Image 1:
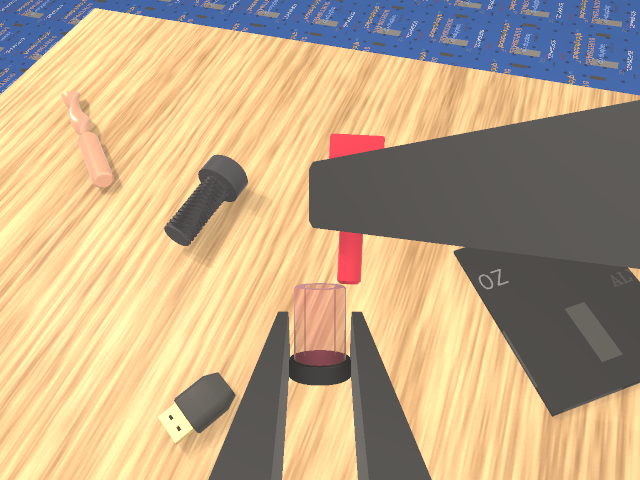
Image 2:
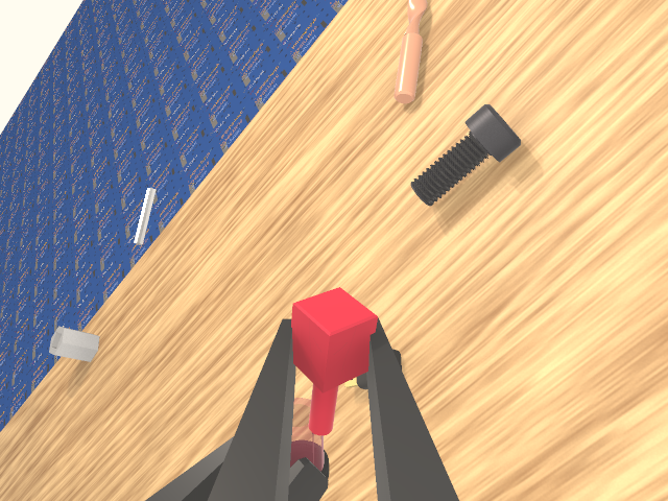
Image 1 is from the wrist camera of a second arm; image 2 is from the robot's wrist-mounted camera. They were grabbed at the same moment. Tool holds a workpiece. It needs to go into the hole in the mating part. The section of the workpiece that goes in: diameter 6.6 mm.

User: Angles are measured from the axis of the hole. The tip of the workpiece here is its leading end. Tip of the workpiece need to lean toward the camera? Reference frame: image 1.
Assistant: No

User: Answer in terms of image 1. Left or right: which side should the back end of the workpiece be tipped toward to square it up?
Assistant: Left

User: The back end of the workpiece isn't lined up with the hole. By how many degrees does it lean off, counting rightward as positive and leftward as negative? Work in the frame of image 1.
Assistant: +3°

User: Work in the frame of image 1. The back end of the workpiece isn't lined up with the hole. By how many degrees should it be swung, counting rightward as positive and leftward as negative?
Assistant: -3°

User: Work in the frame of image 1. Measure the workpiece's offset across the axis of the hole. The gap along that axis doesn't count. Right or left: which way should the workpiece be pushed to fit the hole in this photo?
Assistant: It should be pushed to the left.

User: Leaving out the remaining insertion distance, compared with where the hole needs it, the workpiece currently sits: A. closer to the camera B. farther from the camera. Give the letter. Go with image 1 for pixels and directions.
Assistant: B

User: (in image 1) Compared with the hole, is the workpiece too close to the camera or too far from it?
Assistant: Too far
